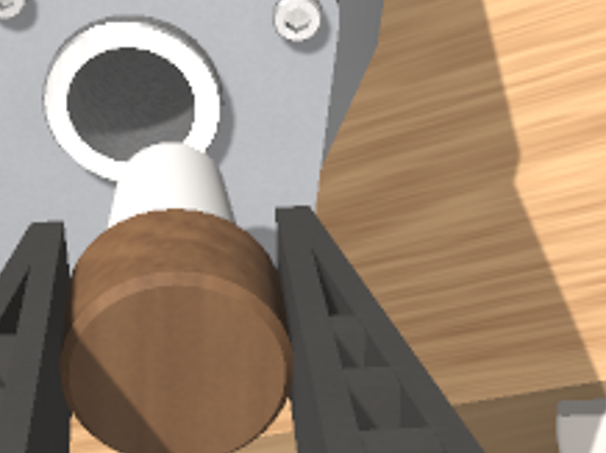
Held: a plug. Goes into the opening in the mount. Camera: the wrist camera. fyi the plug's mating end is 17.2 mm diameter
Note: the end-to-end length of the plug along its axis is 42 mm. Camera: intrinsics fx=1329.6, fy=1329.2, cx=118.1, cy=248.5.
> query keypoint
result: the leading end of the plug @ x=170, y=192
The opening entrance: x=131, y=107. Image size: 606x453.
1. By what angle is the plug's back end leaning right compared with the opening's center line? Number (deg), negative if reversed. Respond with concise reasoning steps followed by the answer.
Tip at x=170, y=192
30 mm back along its center line: x=174, y=316
If it were straight, that would be at x=146, y=331
The difference has a component of 24.0 px right
At about 9.05 px/mm, that's 24.0 / 9.05 = 2.7 mm
Its back end leans asin(2.7 / 30) = 5° that way, so its tip points left
=> 5
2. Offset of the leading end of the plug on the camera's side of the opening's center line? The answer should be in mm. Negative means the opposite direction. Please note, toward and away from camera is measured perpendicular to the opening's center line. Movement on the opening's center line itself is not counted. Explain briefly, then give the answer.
Tip at x=170, y=192, opening at x=131, y=107
Gap along the axis ≈ 12.2 mm
Pushed straight in, it lands at x=178, y=145
Its miss has a component of 28.5 px away from the camera
Scale that way ≈ 6.44 px/mm
Offset = 28.5 / 6.44 = 4.4 mm
=> -4.4
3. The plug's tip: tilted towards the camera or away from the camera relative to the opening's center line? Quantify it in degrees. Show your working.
If it were straight, the plug would be seen about 32° from end-on
It's seen about 27° from end-on
Its back end leans 32 - 27 = 5° towards the camera, so its tip points away from the camera
=> 5° away
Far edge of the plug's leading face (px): x=160, y=238
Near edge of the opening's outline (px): x=142, y=48
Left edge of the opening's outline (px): x=67, y=93
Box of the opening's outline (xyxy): [67, 47, 196, 163]
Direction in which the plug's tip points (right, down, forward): [0.02, -0.49, 0.87]
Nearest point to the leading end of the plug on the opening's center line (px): x=120, y=151
